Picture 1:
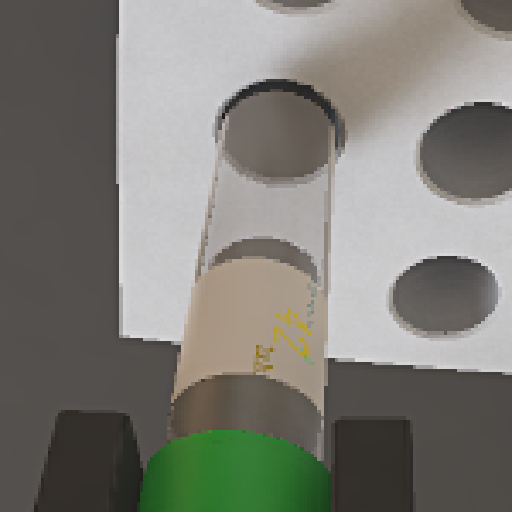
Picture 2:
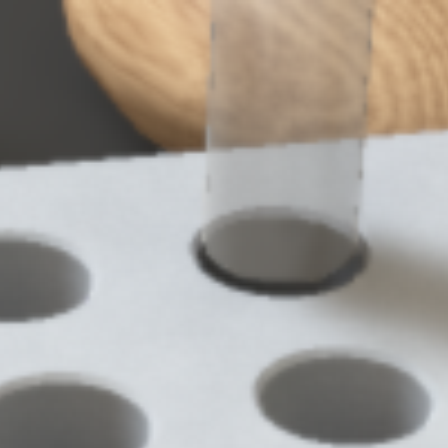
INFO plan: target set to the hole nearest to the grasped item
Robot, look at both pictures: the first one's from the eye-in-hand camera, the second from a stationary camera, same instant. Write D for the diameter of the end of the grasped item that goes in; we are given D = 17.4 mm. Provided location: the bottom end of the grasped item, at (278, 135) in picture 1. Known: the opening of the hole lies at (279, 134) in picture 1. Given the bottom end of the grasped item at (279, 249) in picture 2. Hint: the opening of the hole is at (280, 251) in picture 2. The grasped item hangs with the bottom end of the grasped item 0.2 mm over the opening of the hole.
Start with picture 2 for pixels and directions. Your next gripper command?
It's lined up and straight, so guide it straight in.
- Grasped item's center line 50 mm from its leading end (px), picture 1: (250, 383)
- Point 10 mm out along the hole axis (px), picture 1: (274, 174)
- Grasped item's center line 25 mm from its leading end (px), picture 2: (290, 42)
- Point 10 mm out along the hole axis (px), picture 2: (284, 170)
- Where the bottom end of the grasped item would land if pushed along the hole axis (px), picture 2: (279, 250)
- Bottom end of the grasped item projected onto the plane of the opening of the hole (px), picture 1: (278, 134)

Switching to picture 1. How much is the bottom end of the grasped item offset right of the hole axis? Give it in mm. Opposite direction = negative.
-0.2
